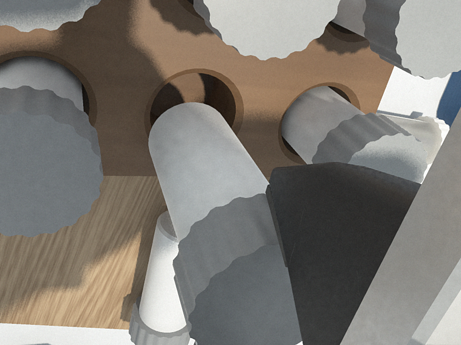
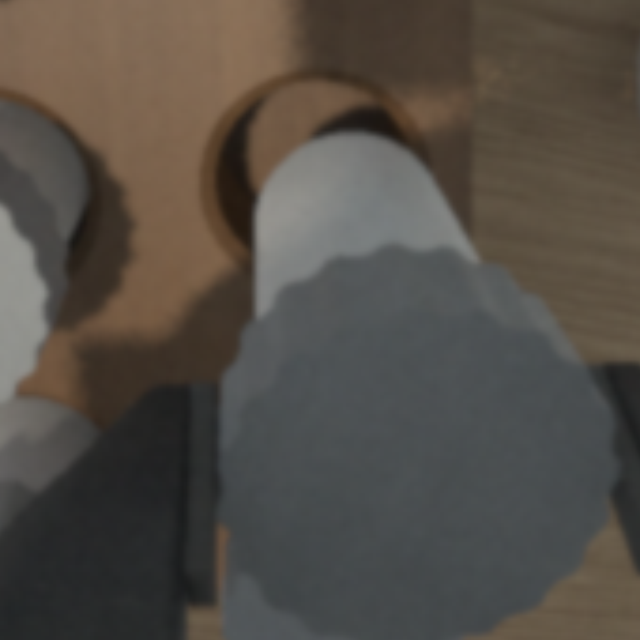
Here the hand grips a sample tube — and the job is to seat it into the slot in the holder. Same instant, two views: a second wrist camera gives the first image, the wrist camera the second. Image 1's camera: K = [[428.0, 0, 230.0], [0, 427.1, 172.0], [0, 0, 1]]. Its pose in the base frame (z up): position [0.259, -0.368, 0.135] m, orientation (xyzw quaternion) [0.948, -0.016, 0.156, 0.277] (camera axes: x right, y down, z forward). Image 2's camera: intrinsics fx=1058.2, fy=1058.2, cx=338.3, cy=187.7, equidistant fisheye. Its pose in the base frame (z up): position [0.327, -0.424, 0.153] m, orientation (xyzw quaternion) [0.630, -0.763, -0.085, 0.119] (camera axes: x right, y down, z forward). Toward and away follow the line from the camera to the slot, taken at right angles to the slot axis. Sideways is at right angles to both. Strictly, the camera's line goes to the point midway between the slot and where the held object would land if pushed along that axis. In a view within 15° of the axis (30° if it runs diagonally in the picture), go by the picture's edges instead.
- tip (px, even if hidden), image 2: (349, 222)
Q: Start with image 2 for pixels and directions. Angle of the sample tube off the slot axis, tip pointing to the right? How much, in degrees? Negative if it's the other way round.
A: 0
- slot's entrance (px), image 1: (195, 118)
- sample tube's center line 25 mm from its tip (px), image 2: (368, 296)
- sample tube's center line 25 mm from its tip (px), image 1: (211, 185)
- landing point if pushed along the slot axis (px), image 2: (344, 206)
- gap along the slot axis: 6.8 mm
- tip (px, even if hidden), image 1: (188, 138)
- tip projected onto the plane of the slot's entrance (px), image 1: (183, 128)
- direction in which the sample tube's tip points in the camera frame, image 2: [-0.07, -0.28, 0.96]
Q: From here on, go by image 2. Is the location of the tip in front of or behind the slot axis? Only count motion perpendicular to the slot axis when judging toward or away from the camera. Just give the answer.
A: behind
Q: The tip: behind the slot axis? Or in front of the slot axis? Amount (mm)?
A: 3.8 mm behind
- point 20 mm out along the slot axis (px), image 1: (213, 149)
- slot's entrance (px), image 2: (316, 184)
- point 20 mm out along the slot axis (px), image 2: (325, 233)
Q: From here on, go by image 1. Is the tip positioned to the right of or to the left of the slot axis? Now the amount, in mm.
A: 4.7 mm left
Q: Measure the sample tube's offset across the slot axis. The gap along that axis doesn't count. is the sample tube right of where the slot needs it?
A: no
